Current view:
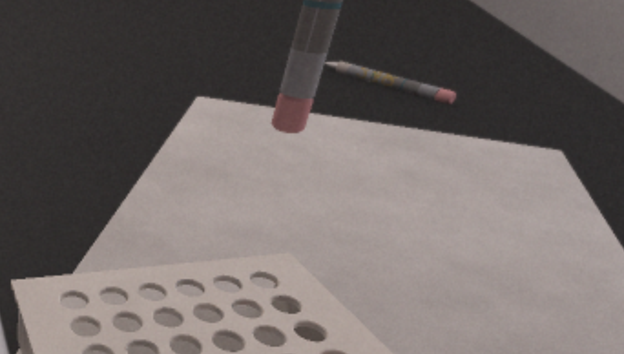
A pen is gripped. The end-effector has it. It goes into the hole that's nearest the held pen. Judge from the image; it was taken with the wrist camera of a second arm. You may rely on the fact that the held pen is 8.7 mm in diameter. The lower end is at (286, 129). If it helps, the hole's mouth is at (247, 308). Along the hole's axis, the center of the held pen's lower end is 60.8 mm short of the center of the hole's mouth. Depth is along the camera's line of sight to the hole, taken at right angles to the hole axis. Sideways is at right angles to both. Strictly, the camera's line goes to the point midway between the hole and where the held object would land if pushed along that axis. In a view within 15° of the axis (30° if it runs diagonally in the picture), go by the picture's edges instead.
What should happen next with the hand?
Tilt the pen's tail end 3 degrees toward the viewer, pivoting on its lower end. Shift the pen 2 mm to the right and 2 mm toward the viewer. Then guide it straight in.

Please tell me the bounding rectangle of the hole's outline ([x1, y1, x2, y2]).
[232, 299, 262, 317]

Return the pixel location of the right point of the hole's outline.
(262, 312)

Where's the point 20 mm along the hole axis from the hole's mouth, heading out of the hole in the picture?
(260, 256)

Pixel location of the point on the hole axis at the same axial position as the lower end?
(293, 132)

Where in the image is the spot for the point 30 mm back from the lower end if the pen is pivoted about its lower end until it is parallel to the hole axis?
(315, 17)

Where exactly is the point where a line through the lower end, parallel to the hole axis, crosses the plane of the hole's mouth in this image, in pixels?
(242, 303)

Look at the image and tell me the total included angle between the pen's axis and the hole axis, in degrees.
3 degrees
